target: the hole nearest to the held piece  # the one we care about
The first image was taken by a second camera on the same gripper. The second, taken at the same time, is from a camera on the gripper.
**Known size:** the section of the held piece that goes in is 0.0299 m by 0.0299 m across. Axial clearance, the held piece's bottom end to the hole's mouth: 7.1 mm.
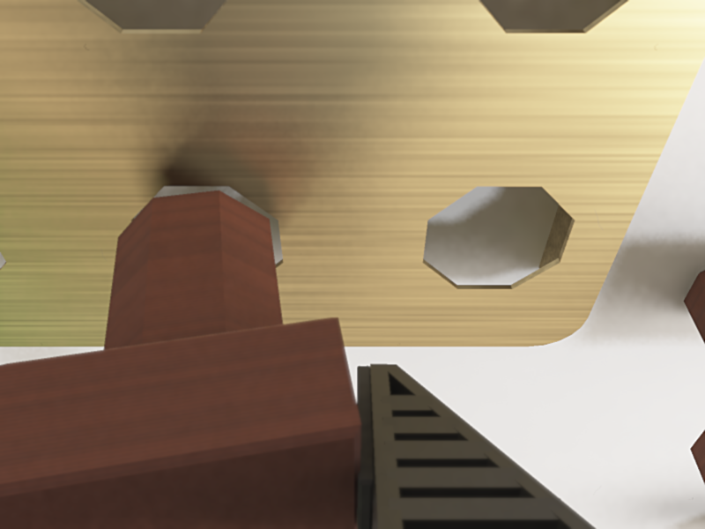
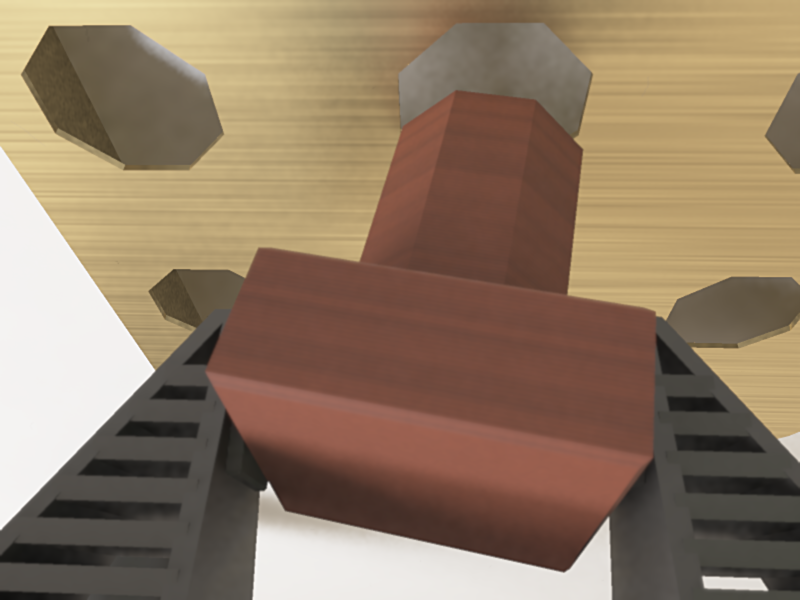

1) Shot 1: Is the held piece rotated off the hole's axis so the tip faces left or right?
Left
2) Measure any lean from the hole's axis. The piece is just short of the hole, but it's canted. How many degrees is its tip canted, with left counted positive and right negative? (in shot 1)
+10°
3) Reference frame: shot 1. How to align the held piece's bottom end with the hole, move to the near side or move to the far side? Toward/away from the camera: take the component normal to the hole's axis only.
Far side
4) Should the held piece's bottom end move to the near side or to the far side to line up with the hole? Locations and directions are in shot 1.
Far side
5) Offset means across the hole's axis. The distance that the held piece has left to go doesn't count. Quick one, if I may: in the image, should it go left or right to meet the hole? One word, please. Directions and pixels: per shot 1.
right
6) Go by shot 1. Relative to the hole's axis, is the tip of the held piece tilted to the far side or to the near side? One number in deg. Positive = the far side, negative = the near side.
4
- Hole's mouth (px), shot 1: (209, 242)
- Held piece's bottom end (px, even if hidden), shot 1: (200, 245)
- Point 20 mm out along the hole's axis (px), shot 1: (193, 311)
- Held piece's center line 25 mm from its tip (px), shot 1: (201, 340)
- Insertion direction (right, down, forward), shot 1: [0.00, -0.72, 0.69]
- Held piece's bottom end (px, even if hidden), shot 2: (489, 159)
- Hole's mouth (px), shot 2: (491, 106)
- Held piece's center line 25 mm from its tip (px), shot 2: (465, 274)
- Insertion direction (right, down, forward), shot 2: [0.04, -0.83, 0.56]
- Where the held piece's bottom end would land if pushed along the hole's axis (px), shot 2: (488, 131)
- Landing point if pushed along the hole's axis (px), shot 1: (206, 223)
